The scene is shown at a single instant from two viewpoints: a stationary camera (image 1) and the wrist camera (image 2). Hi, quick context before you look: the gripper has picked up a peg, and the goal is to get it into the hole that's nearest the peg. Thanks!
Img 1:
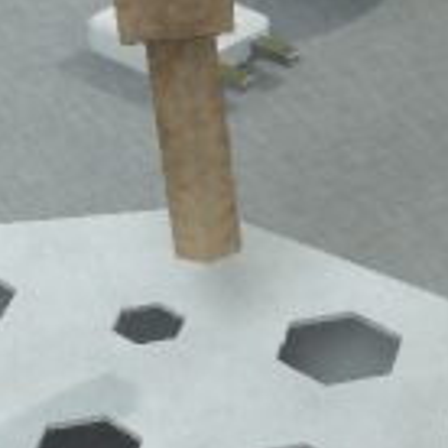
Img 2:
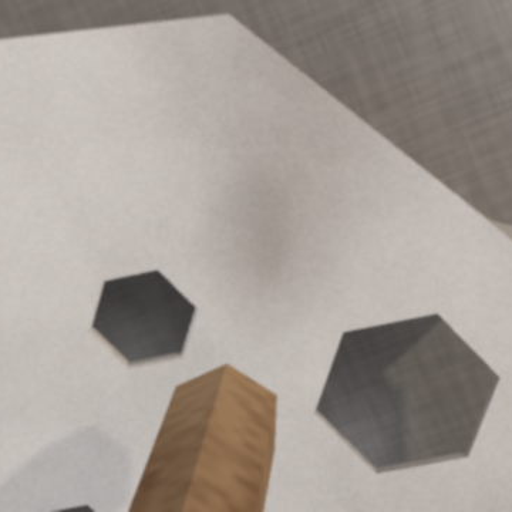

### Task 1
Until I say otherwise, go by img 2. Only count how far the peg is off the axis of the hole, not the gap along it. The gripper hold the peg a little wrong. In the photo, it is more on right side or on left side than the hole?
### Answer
Right side
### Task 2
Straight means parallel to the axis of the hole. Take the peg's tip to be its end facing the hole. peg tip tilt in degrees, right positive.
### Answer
6
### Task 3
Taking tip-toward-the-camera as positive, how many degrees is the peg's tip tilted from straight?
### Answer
-2 degrees
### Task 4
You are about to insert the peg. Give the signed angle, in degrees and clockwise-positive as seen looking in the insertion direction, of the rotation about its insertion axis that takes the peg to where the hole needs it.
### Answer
+15°
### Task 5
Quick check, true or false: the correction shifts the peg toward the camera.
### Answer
True
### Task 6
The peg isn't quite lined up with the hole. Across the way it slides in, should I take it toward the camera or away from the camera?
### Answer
toward
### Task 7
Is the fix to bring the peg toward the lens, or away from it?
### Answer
Toward the lens, 3.1 mm.
